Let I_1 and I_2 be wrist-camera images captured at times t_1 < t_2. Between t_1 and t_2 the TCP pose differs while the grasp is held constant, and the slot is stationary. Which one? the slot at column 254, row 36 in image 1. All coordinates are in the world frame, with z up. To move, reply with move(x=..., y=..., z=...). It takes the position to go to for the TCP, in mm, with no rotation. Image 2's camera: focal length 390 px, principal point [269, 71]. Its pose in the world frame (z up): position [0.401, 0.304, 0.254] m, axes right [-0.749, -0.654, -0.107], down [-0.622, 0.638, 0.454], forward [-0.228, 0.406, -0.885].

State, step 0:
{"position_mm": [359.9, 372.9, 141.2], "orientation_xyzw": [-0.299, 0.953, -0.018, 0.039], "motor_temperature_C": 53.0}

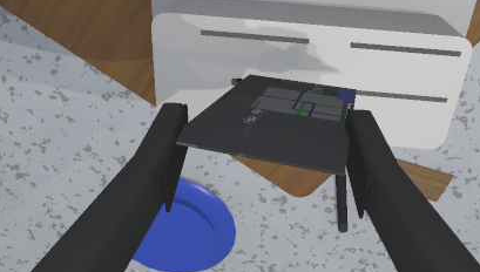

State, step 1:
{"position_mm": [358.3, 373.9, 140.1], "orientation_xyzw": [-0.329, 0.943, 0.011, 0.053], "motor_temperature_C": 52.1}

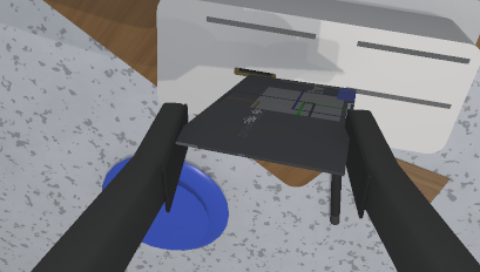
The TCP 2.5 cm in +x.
move(x=383.3, y=373.9, z=140.1)
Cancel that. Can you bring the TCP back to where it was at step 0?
move(x=359.9, y=372.9, z=141.2)
